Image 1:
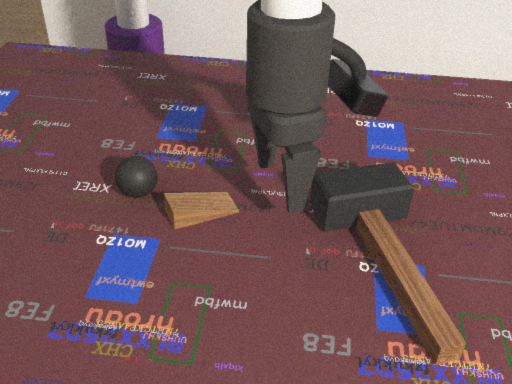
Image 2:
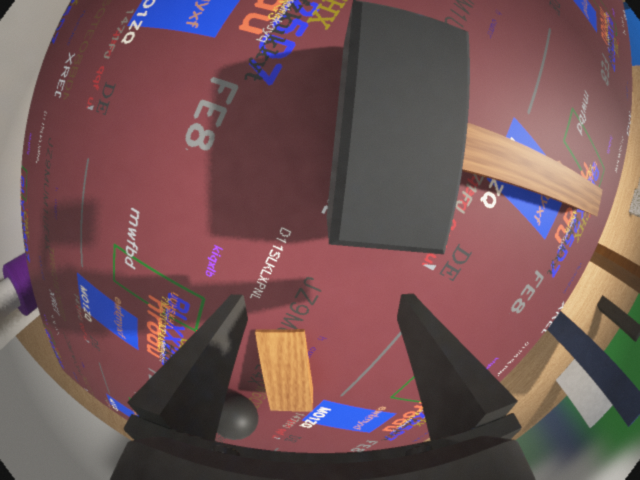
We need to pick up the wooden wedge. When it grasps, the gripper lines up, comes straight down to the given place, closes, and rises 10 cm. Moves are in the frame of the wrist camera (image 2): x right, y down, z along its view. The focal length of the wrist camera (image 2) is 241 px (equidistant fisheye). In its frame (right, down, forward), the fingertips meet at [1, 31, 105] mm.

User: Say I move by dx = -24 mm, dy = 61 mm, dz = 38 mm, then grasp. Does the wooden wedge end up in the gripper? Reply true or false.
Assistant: false

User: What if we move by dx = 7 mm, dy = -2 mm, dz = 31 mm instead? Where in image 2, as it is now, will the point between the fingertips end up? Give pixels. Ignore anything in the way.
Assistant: [333, 290]

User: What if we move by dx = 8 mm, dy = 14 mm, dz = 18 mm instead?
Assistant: [336, 325]

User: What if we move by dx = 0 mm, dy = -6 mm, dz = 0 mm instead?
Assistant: [322, 296]

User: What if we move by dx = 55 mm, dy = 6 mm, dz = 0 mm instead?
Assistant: [433, 316]

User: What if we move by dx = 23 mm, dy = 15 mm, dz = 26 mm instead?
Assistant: [362, 320]

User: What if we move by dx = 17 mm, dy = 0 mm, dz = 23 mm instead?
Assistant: [353, 295]

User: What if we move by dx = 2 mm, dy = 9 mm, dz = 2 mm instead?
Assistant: [326, 327]
